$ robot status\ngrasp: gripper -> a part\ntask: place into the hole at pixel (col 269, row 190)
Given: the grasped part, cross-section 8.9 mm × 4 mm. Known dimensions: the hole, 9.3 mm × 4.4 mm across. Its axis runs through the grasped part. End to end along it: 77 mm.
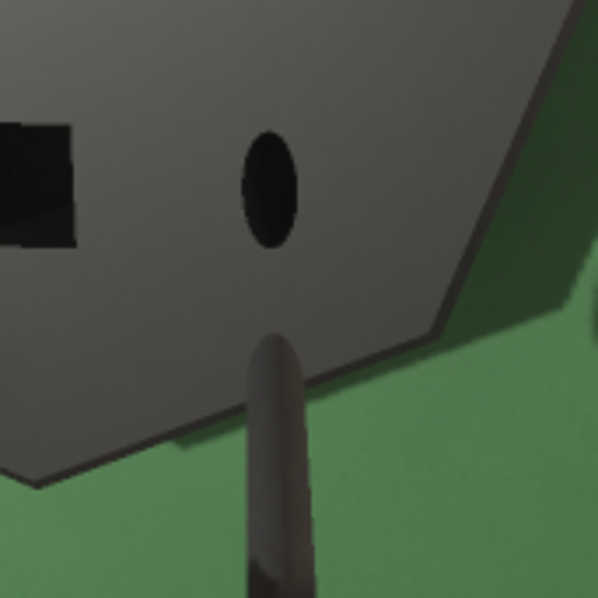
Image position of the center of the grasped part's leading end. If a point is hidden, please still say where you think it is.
(275, 395)
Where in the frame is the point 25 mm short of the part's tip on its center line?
(280, 549)
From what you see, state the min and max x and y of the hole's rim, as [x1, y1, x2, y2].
[241, 132, 297, 248]
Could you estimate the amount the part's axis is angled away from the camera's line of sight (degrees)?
21°
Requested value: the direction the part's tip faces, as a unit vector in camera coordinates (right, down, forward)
[-0.03, -0.41, 0.91]
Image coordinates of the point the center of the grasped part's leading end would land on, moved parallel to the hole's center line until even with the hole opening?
(334, 284)
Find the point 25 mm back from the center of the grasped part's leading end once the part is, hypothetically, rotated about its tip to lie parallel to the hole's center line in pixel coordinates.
(209, 518)
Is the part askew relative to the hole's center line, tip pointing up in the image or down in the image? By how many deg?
Up, 4°
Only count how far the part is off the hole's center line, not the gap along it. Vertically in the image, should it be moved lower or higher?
Higher
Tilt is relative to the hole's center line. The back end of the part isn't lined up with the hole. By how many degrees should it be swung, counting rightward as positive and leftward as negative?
-9°
